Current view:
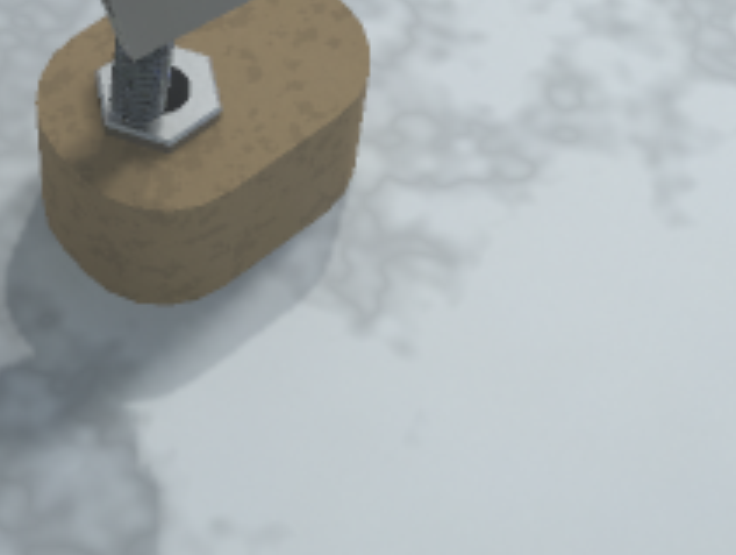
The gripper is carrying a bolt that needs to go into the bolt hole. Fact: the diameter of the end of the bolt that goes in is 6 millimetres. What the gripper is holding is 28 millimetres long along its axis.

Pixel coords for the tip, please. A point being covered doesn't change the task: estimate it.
(137, 103)
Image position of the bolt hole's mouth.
(158, 88)
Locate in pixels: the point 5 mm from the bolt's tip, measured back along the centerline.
(141, 72)
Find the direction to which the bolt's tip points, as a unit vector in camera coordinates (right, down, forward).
[-0.07, 0.67, 0.74]
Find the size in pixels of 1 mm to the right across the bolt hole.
9.5
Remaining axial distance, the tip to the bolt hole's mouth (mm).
2 mm
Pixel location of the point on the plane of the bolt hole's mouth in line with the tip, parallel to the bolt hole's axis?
(137, 112)
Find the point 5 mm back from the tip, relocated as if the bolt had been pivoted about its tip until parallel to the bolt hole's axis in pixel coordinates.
(136, 74)
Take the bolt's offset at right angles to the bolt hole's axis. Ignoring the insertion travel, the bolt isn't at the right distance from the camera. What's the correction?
Move it farther from the camera.
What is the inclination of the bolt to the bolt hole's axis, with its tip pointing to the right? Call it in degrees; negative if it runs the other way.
-5
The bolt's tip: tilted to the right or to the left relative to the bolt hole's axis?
Left
